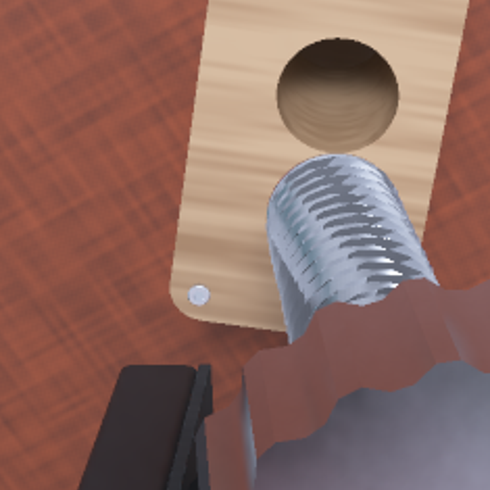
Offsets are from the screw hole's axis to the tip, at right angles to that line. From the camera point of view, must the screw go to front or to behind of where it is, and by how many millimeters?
To front, 3.7 mm
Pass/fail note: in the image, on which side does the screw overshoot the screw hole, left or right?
Left
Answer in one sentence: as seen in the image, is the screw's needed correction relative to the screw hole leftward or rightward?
Its needed correction is rightward.
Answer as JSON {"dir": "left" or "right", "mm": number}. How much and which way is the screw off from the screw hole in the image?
{"dir": "left", "mm": 0.9}
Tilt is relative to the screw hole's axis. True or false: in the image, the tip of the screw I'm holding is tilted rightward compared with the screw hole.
False
